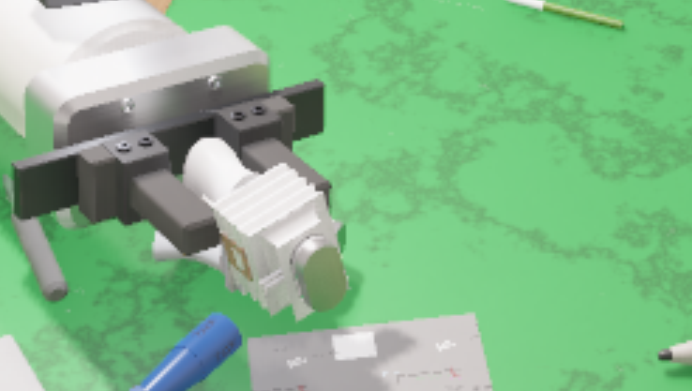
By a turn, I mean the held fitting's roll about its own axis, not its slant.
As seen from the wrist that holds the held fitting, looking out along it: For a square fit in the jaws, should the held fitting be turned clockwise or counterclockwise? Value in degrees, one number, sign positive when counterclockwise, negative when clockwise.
16
